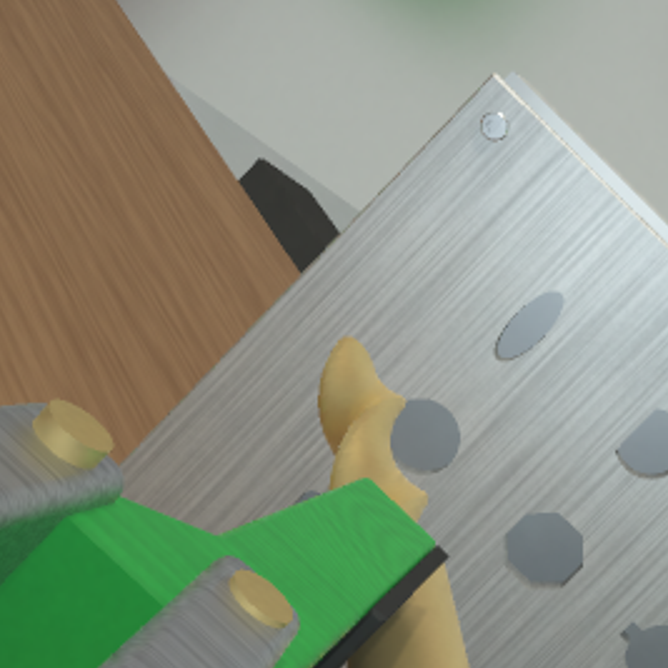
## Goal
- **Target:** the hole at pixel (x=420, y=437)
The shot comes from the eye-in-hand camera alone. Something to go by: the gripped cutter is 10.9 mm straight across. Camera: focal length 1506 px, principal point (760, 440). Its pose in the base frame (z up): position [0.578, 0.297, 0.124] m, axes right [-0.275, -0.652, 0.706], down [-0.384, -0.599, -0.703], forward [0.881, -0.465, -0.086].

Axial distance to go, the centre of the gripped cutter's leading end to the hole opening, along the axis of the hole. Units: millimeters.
Unclear when looking along the axis: probably 11 to 35 mm. A look from the side would settle it.
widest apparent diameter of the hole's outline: 79 px
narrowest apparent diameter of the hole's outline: 76 px
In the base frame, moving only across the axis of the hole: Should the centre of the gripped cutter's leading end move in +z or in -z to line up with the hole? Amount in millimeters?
-z, 6.1 mm
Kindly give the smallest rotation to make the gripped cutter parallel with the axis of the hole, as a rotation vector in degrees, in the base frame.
[0, 1, -21]
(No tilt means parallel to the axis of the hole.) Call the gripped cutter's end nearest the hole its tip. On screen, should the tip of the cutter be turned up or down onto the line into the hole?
down
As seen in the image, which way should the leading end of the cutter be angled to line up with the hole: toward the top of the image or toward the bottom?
bottom
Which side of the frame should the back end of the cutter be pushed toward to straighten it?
Left
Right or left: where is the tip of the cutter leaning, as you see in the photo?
left
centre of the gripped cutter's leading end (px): (356, 372)
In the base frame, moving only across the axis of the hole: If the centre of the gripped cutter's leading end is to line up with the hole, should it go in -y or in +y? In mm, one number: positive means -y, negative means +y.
11.3
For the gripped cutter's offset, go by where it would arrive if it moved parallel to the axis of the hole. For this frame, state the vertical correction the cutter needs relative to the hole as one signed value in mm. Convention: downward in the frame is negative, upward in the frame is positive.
-12.8 mm
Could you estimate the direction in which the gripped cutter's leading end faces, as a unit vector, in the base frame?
[1.00, 0.04, 0.01]
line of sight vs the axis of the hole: 13.8 deg
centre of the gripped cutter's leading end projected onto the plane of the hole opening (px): (389, 352)
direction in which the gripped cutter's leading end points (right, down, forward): [-0.30, -0.42, 0.86]
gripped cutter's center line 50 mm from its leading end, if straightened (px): (250, 434)
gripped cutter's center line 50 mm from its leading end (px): (387, 551)
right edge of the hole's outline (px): (460, 436)
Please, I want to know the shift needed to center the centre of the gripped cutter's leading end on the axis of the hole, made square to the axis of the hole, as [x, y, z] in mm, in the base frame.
[-3.9, -11.3, -6.1]
